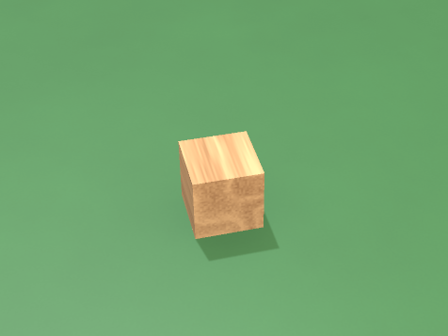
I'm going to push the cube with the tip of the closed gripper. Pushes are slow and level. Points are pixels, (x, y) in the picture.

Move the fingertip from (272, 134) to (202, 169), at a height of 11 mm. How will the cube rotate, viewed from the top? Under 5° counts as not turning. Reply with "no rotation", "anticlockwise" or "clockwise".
anticlockwise
